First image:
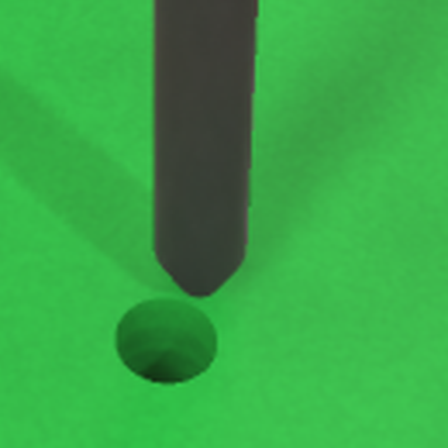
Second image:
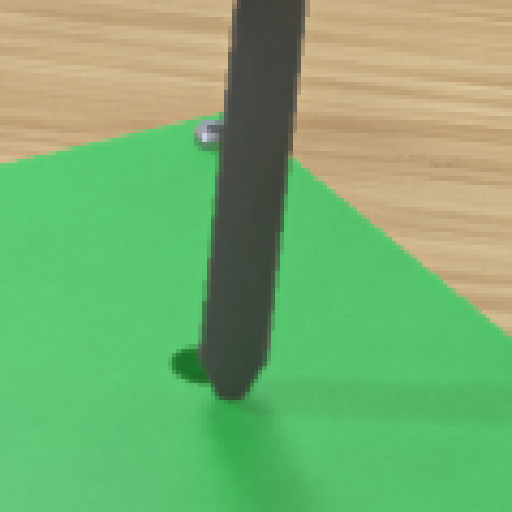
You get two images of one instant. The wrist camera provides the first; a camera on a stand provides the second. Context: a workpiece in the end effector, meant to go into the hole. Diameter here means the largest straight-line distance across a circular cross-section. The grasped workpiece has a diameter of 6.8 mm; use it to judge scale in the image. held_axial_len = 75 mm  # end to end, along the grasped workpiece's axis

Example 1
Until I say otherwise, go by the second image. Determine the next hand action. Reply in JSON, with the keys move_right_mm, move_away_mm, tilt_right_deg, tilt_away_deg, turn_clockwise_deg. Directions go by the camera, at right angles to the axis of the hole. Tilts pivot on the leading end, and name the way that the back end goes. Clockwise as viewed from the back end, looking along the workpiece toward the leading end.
{"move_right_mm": -2.2, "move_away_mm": 5.4, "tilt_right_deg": -2, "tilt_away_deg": -2, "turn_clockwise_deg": 0}
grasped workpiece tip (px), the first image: [199, 280]
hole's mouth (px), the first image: [166, 340]
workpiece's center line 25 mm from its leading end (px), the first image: [204, 48]
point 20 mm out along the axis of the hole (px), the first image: [182, 161]
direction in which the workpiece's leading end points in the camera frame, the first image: [0.01, 0.74, 0.67]
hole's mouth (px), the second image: [208, 364]
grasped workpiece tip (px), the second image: [229, 393]
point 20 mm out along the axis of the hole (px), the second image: [219, 183]
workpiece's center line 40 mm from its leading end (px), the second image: [269, 14]
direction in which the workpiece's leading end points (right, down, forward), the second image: [-0.11, 0.93, 0.35]
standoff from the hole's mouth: 0.0 cm
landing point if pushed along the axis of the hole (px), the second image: [229, 395]
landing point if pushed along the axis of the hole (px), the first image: [199, 282]
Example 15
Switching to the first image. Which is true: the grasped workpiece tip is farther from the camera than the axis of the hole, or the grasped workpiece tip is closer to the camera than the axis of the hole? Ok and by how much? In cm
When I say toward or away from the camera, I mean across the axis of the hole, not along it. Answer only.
farther, 0.5 cm
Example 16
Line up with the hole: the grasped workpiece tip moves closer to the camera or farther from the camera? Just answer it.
closer
